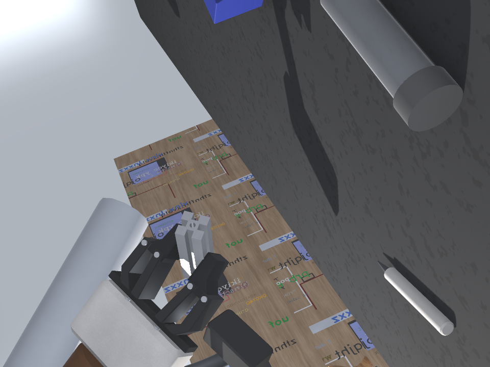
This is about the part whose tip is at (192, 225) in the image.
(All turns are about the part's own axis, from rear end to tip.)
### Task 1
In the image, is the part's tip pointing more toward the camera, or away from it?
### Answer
Toward

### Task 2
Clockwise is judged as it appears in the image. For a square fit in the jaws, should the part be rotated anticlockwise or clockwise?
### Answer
Clockwise
